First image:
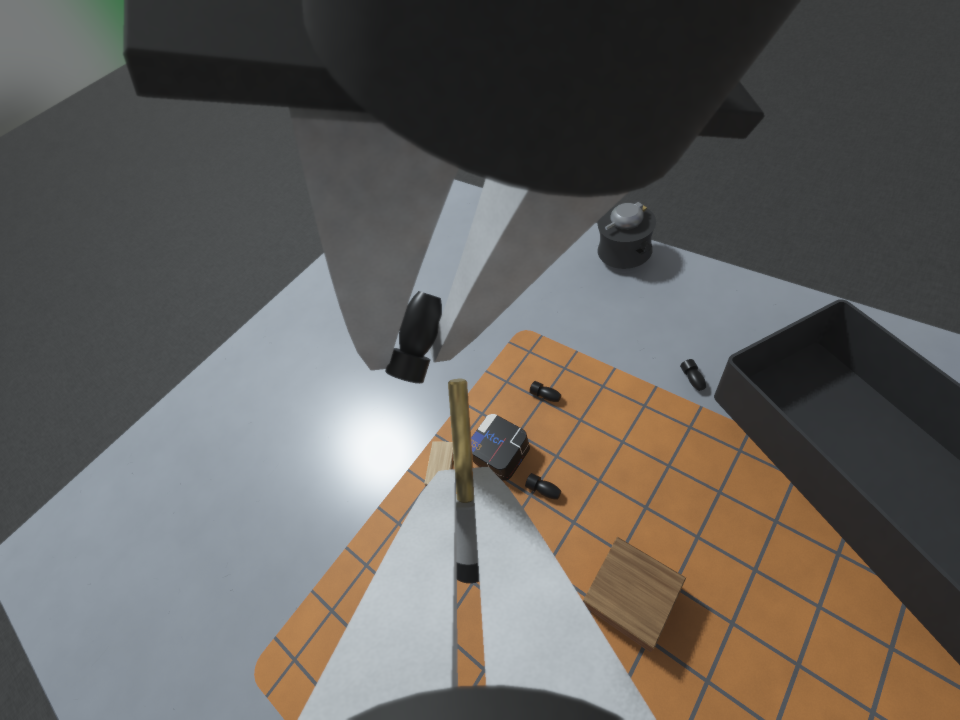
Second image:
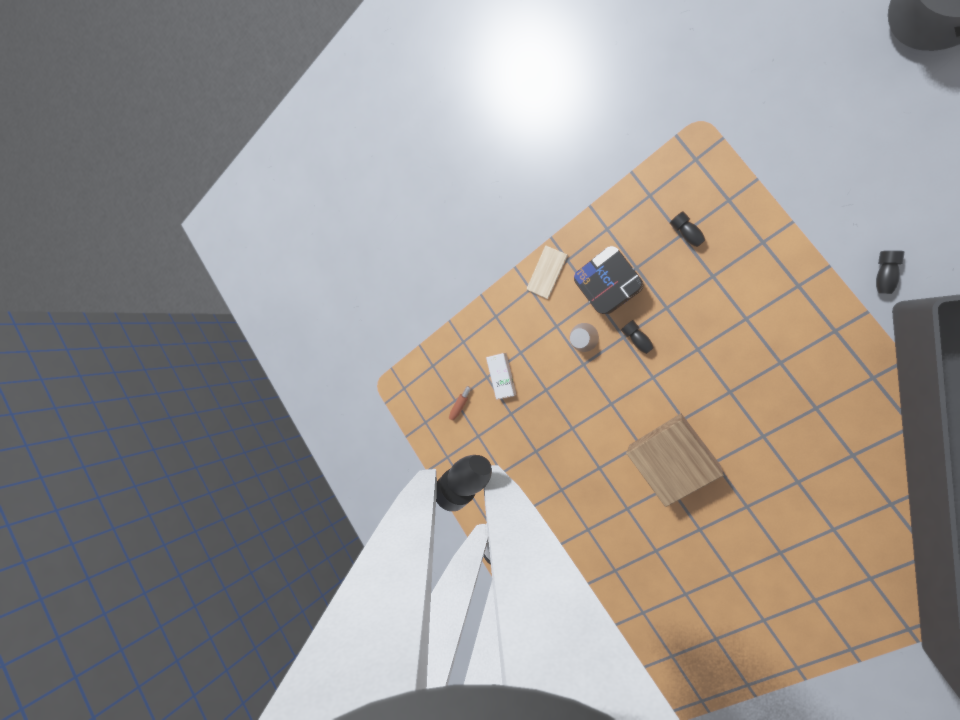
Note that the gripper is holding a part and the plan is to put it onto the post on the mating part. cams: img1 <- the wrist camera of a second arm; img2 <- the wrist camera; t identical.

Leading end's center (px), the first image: [404, 377]
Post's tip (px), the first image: [457, 380]
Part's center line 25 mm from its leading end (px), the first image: [426, 304]
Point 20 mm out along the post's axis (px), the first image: [453, 321]
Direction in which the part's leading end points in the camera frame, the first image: [-0.30, 0.95, 0.07]
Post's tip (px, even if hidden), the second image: [502, 495]
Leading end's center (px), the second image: [450, 493]
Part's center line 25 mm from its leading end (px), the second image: [476, 468]
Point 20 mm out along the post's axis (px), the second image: [503, 472]
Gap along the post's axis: 3 mm
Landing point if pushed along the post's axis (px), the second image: [451, 496]
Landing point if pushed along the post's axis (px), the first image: [405, 387]

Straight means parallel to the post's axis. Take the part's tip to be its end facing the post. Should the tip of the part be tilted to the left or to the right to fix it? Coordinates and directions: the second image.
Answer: The tip should be tilted to the right.

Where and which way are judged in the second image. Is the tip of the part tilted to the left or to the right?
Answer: The tip is tilted to the left.

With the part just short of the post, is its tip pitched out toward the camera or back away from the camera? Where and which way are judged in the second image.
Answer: Back away from the camera

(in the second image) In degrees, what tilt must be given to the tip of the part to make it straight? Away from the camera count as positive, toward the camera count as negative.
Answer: -3.4°

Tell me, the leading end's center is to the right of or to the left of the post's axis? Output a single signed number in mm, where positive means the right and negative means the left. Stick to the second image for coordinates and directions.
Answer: -18

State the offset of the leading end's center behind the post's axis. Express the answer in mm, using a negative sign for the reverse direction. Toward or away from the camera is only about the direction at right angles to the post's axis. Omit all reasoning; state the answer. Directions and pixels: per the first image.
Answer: -4

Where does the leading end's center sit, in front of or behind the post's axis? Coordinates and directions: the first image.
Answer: In front
